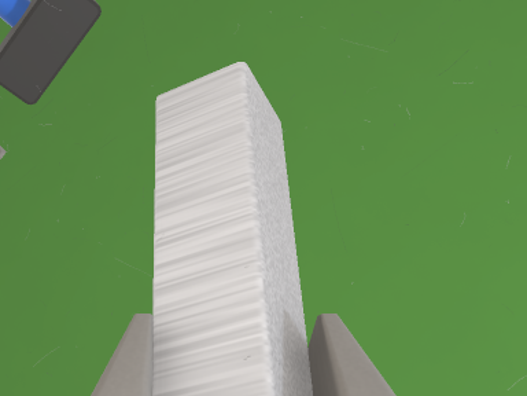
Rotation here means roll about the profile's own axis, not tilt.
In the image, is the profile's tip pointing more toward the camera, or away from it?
away
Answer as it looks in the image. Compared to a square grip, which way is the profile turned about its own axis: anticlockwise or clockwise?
anticlockwise
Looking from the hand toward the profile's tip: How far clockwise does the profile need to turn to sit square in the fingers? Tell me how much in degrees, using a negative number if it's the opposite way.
+29
